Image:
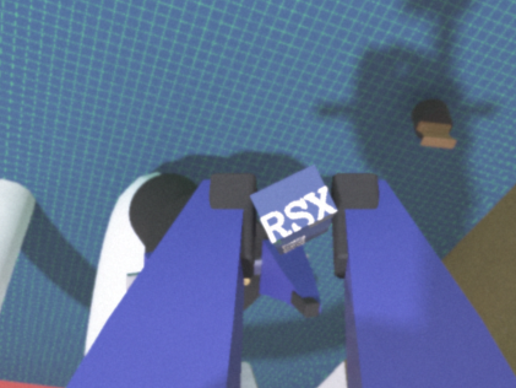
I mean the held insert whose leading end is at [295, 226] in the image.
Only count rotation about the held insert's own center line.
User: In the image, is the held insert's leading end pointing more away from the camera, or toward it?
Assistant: away
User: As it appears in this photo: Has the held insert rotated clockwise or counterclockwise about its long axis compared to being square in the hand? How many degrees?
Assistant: 26 degrees counterclockwise
